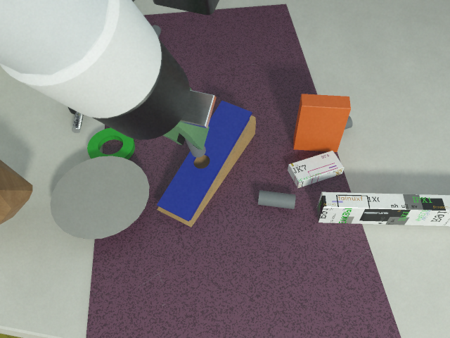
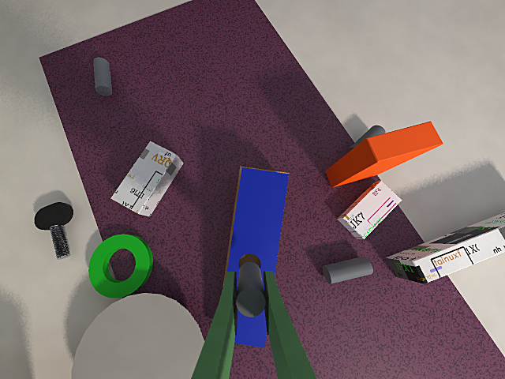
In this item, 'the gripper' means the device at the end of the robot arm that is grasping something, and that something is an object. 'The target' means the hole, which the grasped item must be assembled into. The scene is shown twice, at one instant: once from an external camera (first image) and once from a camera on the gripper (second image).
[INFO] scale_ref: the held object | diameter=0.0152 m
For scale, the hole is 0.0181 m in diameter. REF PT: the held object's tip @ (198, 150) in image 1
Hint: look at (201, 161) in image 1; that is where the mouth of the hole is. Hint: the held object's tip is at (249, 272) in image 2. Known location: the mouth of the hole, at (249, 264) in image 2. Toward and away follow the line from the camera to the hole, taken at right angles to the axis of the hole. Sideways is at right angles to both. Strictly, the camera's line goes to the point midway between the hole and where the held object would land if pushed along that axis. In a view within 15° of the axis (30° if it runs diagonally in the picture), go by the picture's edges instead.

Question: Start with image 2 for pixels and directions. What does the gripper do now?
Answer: Move the object 1.7 mm farther from the camera. Then slide it straight in.
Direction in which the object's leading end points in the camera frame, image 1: [0.13, 0.41, 0.90]
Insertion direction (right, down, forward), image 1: [0.12, 0.42, 0.90]
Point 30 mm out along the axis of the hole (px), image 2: (250, 280)
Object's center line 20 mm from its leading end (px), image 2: (250, 286)
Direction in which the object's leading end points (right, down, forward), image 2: [0.02, 0.00, 1.00]
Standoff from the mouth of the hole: 20.5 mm
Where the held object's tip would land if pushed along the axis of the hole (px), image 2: (249, 262)
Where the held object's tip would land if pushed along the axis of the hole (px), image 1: (202, 159)
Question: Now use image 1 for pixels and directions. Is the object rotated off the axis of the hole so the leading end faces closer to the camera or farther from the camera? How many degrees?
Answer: Unclear from this view: somewhere between 10 deg closer and 24 deg farther. I'd look again from closer, or from another side.
